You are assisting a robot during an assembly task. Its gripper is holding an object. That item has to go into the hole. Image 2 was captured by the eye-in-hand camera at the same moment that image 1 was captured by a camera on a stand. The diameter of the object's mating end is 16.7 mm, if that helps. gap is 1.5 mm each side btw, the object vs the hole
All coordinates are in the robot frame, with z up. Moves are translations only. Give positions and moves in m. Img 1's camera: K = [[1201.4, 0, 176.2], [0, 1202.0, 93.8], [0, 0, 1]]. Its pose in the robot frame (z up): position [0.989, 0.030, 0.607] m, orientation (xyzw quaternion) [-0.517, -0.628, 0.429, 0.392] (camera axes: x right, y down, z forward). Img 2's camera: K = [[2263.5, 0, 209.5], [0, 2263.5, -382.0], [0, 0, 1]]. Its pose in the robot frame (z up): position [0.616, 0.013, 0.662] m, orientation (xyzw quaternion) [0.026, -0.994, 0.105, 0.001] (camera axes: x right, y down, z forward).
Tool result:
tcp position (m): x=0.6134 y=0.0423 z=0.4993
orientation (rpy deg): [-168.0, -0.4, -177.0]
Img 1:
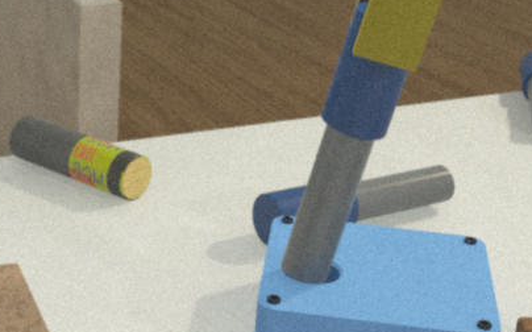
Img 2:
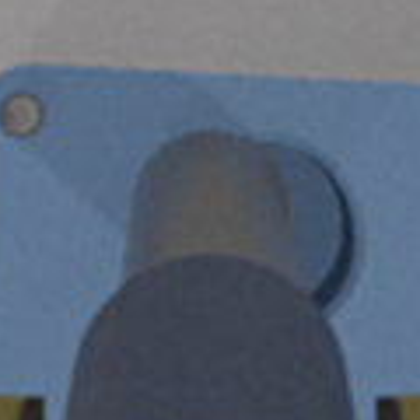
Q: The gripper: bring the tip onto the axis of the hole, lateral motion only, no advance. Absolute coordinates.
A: x=0.6076 y=0.0450 z=0.4993
